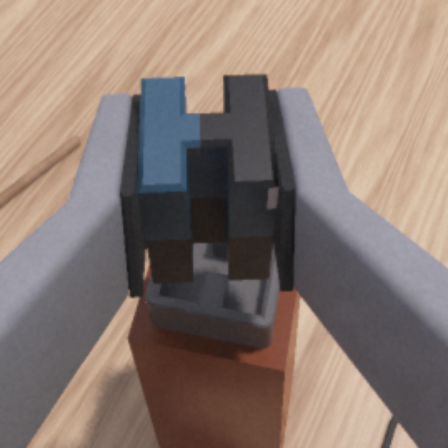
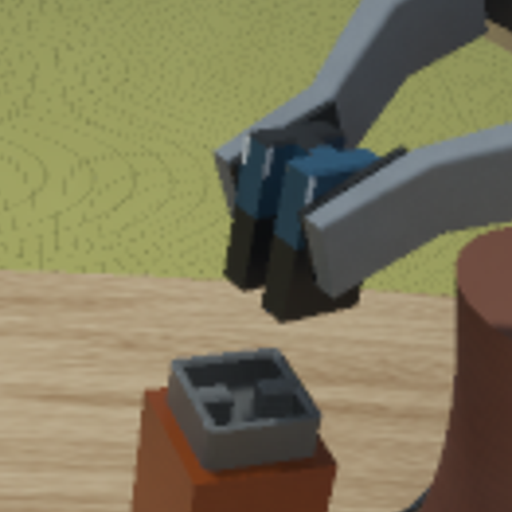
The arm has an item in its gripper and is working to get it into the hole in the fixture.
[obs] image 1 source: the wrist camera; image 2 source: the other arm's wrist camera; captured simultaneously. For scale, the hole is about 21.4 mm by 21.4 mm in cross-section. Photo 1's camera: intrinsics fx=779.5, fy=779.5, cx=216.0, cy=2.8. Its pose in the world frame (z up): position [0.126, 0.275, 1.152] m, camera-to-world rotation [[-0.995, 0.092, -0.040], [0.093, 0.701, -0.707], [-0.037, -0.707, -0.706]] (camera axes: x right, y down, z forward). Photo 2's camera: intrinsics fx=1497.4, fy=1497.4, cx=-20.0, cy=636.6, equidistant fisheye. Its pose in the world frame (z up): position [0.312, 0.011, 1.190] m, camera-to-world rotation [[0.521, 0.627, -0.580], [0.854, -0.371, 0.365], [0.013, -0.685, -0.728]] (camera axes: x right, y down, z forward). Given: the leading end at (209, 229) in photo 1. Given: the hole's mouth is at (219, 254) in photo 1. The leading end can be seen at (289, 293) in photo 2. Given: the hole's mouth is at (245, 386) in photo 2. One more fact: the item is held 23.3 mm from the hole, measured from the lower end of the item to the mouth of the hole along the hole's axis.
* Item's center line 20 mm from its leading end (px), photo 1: (207, 175)
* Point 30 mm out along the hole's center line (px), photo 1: (214, 177)
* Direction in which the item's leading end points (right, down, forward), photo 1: [0.01, 0.67, 0.75]
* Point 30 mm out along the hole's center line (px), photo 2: (263, 270)
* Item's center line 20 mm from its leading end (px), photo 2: (305, 209)
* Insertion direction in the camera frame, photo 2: [-0.01, 0.68, 0.73]
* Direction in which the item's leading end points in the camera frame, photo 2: [-0.05, 0.72, 0.69]
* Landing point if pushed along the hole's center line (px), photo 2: (274, 382)
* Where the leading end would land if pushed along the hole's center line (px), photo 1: (214, 285)
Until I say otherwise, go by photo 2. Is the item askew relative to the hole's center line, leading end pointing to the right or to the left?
Left
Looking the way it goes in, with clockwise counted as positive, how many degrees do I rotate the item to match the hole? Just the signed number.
+14
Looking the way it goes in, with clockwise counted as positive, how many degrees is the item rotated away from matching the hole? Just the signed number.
-14
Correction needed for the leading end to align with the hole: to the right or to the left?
Left
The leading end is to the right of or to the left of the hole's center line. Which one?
Right
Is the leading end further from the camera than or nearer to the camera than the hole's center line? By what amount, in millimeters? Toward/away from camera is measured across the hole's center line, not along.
3.5 mm further
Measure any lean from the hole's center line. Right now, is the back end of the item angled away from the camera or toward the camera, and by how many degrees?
Away from the camera, 3 degrees
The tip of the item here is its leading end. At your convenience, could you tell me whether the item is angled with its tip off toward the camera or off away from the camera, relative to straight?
Toward
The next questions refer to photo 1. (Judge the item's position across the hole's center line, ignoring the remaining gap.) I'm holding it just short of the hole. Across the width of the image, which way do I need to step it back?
To the right.
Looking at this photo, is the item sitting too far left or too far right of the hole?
It's sitting too far left.
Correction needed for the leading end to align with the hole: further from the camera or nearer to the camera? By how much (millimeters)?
6.7 mm further
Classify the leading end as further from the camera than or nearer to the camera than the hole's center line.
Nearer
